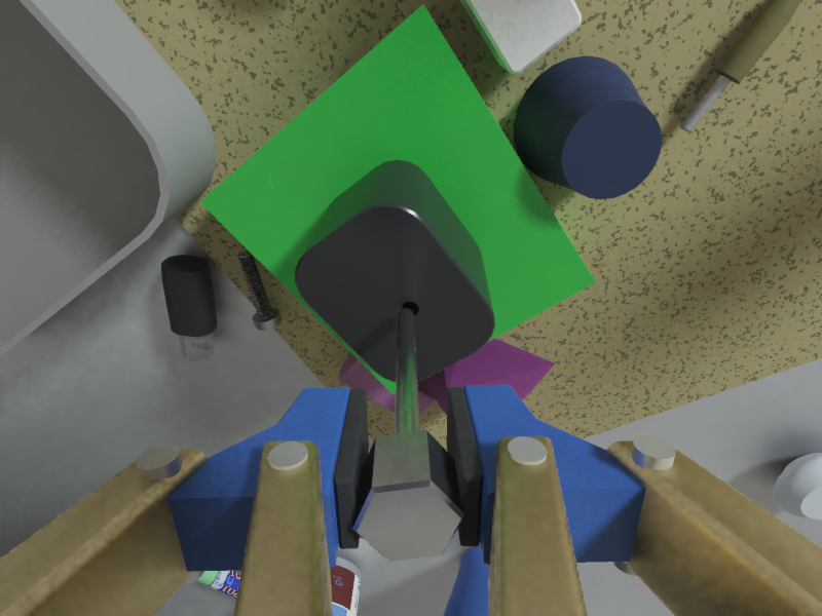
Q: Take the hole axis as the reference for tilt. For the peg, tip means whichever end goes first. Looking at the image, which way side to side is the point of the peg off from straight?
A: Left
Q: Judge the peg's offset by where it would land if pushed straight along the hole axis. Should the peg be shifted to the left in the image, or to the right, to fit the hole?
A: It should be shifted to the right.
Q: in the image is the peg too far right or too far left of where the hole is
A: too far left
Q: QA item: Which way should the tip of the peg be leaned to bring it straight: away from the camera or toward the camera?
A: The tip should be leaned 11° toward the camera.
